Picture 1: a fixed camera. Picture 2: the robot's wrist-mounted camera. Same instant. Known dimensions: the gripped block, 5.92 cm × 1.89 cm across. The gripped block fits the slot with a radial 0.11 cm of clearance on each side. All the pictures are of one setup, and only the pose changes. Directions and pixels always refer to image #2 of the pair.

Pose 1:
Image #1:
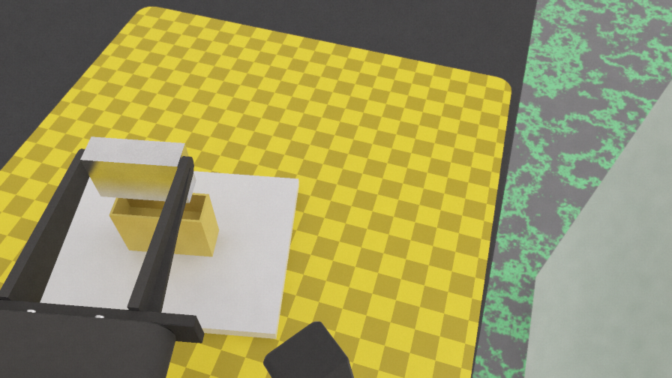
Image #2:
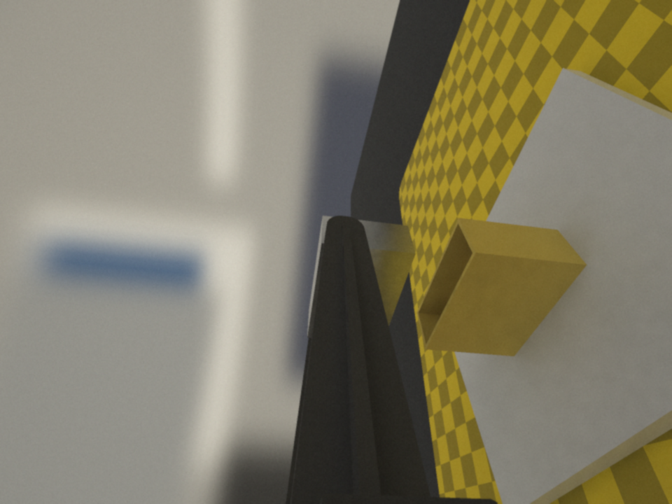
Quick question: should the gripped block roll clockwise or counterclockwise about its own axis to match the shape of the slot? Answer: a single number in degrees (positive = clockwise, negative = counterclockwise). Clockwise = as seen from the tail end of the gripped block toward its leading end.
0.0

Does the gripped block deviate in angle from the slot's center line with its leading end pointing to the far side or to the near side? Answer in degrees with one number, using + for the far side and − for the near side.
-0.7

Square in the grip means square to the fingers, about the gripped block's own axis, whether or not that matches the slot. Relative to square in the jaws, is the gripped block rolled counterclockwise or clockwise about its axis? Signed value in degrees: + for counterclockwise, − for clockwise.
0.0

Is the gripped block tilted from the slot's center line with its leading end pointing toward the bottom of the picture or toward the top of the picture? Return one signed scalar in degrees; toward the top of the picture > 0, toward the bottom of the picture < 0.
-0.3

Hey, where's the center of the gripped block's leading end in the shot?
(394, 288)

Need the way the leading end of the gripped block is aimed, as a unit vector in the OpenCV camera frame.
[0.99, 0.11, 0.09]

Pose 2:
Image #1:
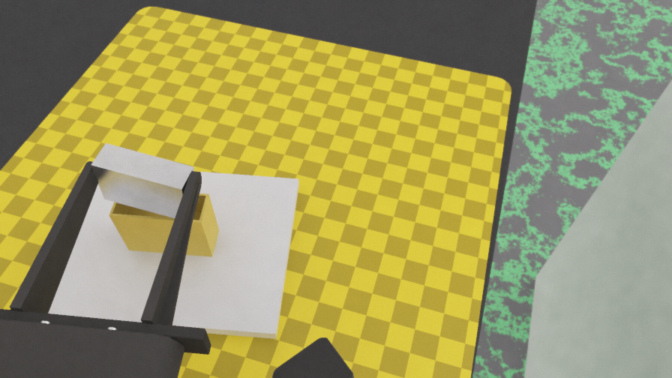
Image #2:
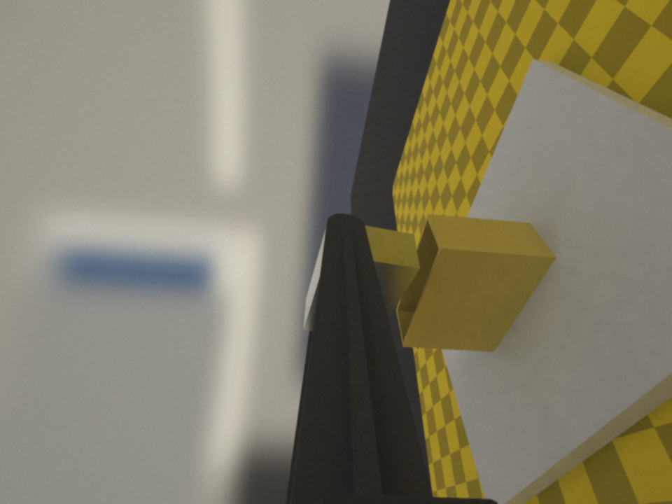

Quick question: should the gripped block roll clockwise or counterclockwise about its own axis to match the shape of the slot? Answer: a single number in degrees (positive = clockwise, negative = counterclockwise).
-9.0

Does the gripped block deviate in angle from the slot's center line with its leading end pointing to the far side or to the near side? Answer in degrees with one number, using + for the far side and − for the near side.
4.2

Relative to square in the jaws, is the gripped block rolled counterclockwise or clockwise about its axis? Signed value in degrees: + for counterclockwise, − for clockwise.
-9.0

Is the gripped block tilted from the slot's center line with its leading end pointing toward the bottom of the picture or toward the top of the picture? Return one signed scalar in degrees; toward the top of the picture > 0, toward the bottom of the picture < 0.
-4.3

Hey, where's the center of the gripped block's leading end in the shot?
(392, 291)

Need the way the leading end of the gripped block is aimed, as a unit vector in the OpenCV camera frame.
[0.98, 0.16, 0.15]

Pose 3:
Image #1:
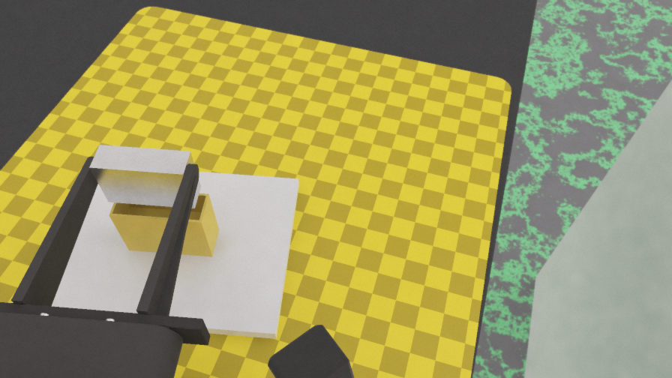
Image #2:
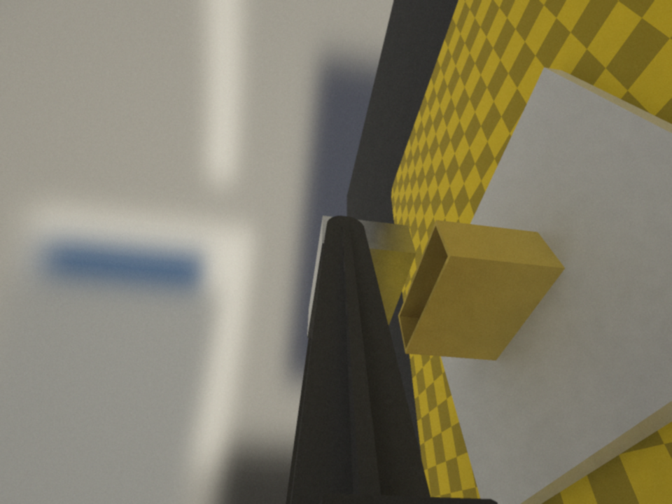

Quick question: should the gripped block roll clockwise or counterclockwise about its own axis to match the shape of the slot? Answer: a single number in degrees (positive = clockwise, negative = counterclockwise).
0.0

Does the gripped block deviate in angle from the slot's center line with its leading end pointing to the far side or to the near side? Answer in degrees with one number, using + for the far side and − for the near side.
0.0

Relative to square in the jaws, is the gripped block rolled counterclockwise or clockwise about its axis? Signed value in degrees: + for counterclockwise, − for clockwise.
0.0

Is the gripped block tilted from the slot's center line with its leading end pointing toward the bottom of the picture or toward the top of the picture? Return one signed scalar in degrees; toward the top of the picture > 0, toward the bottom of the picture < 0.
0.0

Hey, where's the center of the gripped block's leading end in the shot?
(394, 288)

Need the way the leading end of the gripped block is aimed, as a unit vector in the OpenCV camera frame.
[0.99, 0.10, 0.10]

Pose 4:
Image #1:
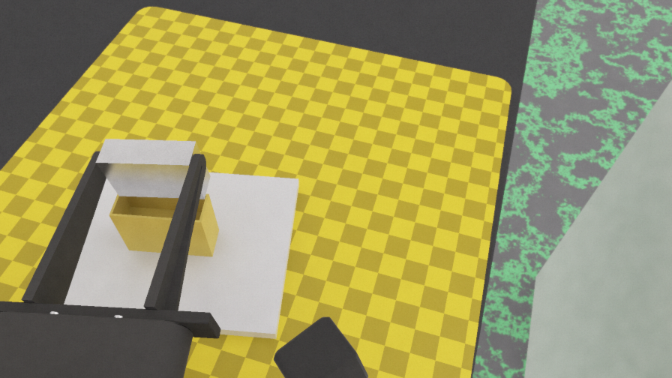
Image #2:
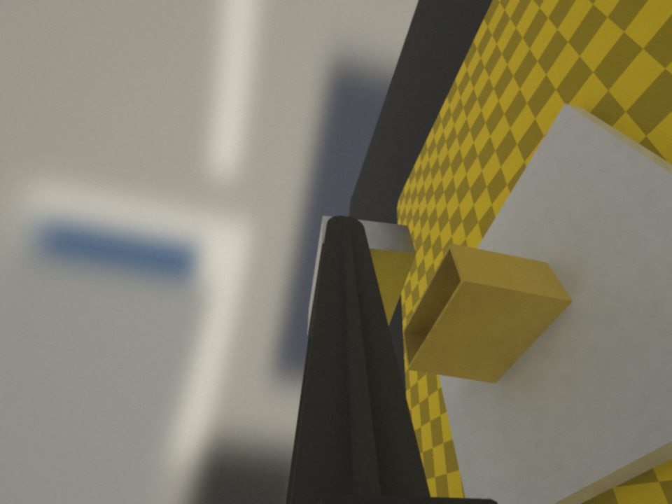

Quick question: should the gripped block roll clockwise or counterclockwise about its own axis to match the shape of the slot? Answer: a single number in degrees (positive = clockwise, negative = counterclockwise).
0.0

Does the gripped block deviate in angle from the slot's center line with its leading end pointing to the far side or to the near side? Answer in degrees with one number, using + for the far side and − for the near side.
-1.0

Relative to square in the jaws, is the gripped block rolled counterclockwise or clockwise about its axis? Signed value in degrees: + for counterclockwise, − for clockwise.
0.0

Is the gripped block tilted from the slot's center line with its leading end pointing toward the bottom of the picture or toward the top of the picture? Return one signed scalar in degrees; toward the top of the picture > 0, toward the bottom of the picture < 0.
4.6

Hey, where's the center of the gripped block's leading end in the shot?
(394, 288)

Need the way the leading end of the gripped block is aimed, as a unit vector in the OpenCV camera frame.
[0.99, 0.10, 0.10]
